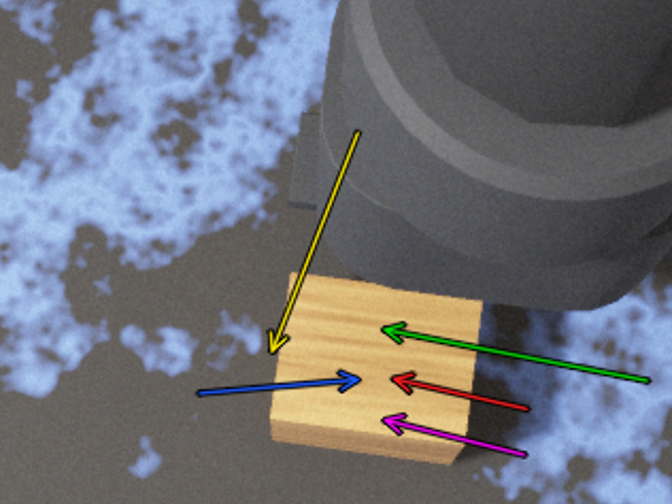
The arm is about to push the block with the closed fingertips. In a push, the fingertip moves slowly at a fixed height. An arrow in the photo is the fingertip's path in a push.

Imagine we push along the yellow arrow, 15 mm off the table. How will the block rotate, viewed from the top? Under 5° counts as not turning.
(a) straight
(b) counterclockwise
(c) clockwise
b
